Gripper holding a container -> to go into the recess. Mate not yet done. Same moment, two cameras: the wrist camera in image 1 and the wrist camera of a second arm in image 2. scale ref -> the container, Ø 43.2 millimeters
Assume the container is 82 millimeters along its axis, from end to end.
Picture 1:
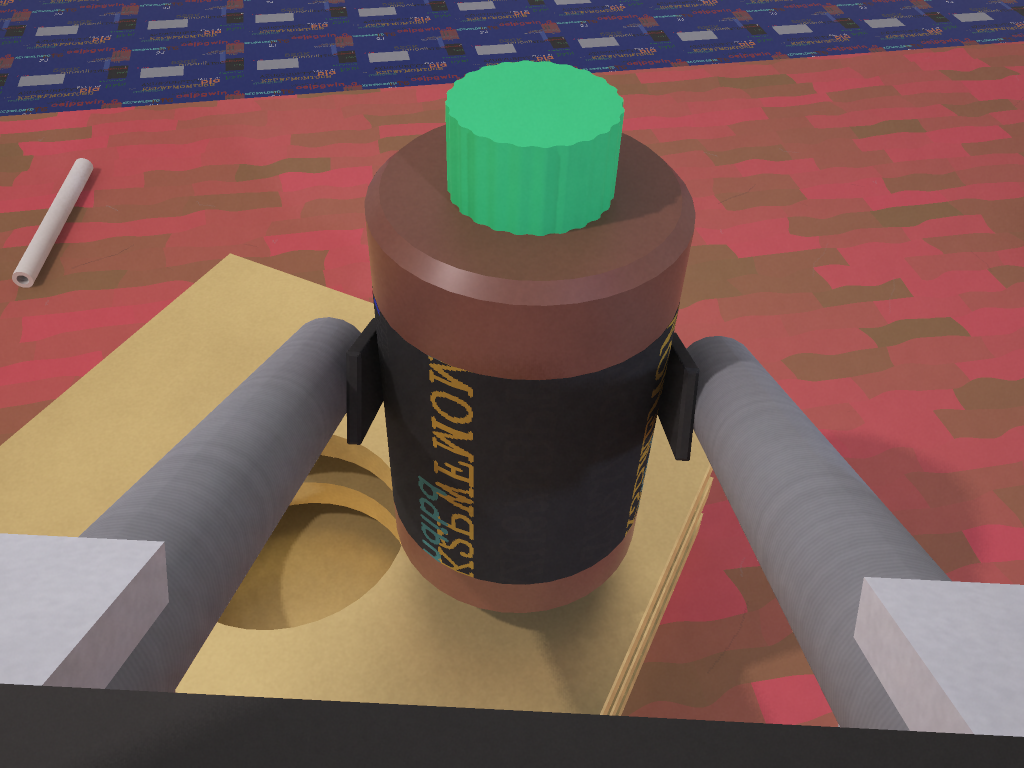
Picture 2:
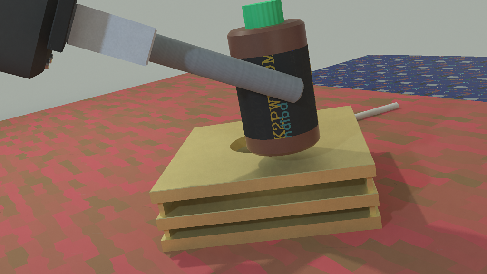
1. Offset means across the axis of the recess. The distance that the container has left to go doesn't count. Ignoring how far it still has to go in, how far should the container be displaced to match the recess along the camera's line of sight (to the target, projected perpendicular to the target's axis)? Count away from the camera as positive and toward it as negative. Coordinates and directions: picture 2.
+42.4 mm
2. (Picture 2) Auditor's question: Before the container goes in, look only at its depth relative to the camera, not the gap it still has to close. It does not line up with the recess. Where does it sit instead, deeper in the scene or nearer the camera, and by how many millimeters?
Nearer the camera, 42.4 mm
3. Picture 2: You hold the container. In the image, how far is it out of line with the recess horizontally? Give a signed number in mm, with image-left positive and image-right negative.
-11.8 mm
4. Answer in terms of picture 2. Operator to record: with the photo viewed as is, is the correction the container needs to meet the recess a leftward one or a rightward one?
Leftward
